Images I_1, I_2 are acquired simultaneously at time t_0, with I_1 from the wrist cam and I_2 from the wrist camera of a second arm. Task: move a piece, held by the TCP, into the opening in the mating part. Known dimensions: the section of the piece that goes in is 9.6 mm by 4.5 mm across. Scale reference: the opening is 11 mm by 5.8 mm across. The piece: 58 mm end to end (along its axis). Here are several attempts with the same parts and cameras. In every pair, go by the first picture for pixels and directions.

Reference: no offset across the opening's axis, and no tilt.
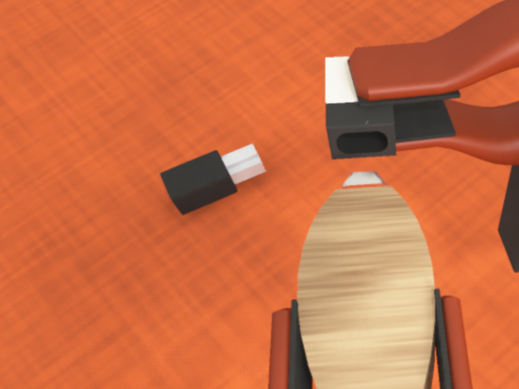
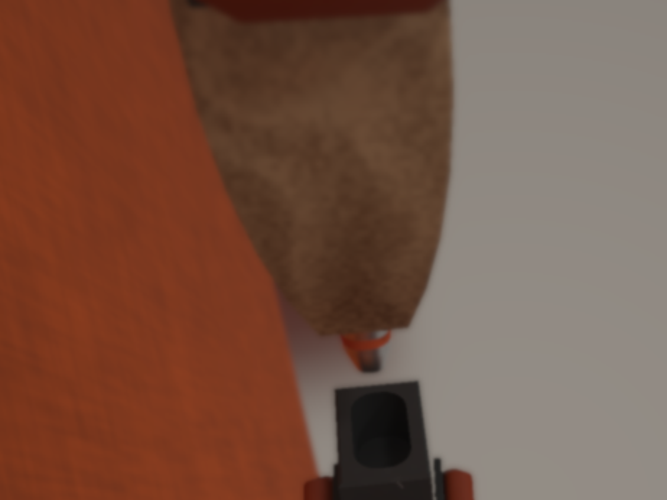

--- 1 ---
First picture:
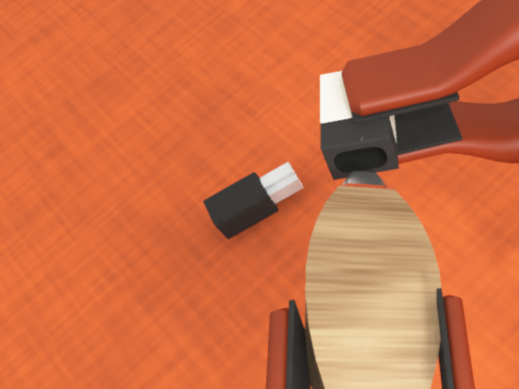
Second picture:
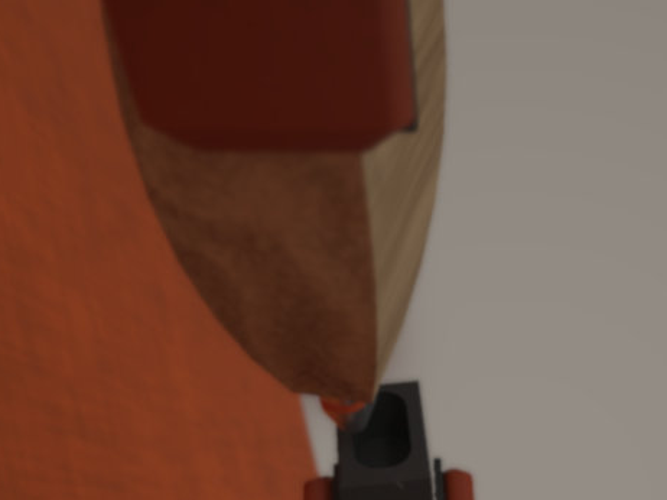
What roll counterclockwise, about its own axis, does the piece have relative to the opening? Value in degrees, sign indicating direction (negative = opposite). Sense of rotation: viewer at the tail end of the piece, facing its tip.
-19
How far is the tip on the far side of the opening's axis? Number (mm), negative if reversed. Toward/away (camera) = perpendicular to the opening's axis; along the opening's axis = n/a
1.9
